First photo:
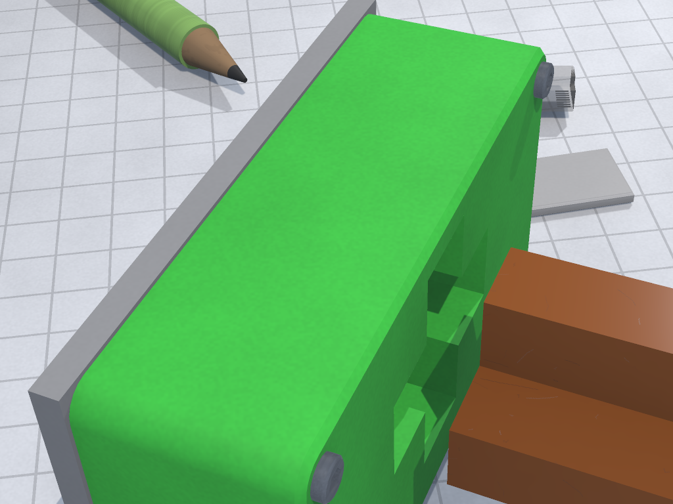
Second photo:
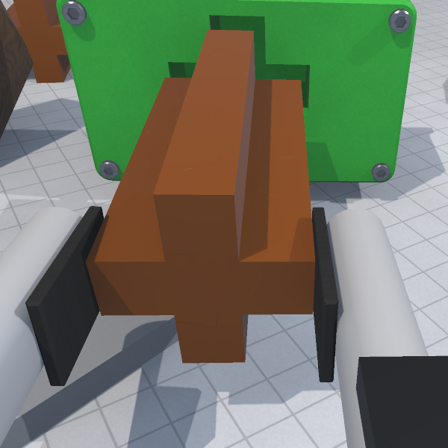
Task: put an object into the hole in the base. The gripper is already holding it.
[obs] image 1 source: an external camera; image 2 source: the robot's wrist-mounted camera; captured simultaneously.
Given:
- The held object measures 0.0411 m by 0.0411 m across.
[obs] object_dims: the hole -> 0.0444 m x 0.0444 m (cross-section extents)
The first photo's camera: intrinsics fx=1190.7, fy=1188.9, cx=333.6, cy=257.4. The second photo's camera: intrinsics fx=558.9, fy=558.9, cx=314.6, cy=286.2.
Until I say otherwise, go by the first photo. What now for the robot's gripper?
It's lined up and straight, so slide it straight in.
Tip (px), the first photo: (490, 365)
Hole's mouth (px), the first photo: (443, 345)
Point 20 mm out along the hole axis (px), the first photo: (560, 378)
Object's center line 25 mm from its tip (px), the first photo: (643, 409)
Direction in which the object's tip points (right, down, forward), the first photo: [-0.91, -0.25, 0.32]
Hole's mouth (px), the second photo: (240, 89)
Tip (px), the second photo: (234, 99)
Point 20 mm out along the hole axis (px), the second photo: (237, 115)
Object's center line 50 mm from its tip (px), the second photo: (222, 180)
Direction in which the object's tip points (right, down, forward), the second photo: [-0.05, -0.65, 0.76]
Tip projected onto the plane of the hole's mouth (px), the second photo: (236, 89)
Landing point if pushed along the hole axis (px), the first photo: (440, 350)
